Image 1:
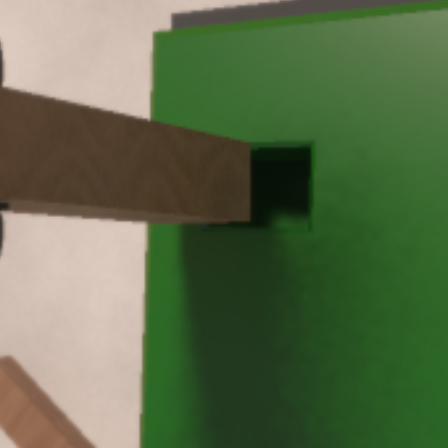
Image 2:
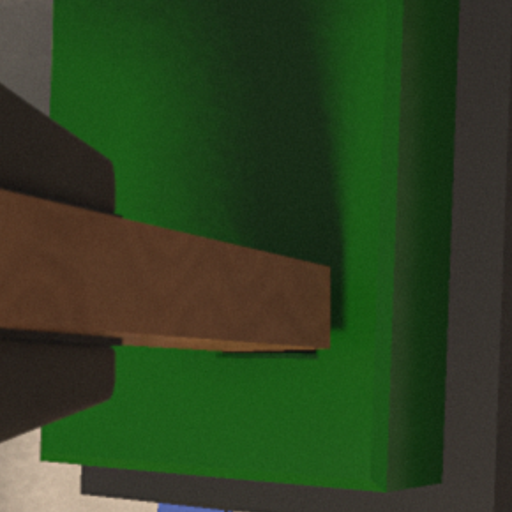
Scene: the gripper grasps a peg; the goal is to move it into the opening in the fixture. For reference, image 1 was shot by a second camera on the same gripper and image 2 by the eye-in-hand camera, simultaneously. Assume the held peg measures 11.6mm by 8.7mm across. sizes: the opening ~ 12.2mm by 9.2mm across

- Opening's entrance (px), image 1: (255, 187)
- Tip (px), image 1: (204, 184)
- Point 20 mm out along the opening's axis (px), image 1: (179, 175)
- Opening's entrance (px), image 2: (266, 313)
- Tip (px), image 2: (280, 310)
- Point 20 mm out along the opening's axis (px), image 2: (172, 300)
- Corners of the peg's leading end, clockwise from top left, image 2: (233, 274), (331, 267), (331, 348), (233, 351)
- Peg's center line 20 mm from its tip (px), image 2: (192, 298)
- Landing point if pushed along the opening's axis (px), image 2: (300, 313)
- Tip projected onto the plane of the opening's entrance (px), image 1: (221, 187)
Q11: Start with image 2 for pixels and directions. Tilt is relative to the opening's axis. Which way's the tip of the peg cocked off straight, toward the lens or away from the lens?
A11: Away
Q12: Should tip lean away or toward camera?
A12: toward
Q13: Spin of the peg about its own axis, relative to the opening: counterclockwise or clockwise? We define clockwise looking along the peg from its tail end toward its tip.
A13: Counterclockwise
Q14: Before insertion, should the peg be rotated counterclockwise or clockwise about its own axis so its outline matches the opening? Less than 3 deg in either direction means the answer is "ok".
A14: ok
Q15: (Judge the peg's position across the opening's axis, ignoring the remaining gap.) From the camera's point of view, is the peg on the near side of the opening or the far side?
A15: The near side.
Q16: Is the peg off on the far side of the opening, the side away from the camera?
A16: No
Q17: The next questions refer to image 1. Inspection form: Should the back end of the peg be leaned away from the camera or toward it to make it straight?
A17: The back end should be leaned 3° toward the camera.
